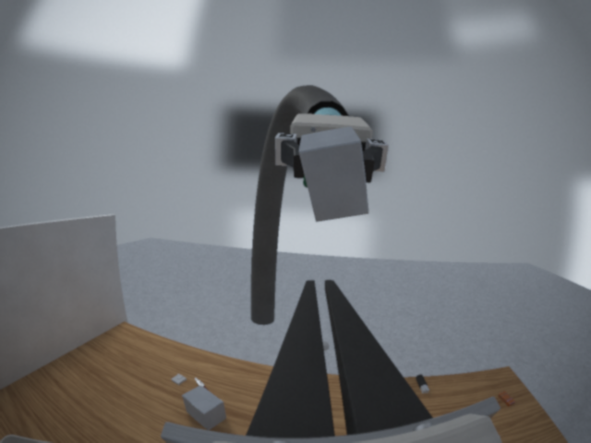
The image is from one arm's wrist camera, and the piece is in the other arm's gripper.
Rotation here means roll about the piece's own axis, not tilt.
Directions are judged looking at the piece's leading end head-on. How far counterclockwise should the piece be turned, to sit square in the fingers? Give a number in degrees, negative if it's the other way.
-14

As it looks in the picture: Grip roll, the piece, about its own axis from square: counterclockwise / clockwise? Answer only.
Counterclockwise

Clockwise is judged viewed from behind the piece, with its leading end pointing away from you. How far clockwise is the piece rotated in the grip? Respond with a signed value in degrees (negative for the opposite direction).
14

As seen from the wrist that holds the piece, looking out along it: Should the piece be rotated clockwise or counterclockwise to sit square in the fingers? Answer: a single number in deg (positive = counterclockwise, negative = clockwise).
14
